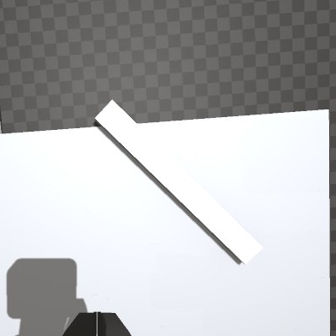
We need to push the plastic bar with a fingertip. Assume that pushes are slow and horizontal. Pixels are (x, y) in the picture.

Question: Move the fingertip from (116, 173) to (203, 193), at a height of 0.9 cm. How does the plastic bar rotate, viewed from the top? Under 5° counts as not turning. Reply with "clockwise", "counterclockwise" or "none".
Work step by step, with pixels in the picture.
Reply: In the picture, it goes mostly right.
The center of mass is at (178, 183).
The push's line passes through the center of mass.
Pushing right, through the center of mass, slides it with almost no turn.
Answer: none
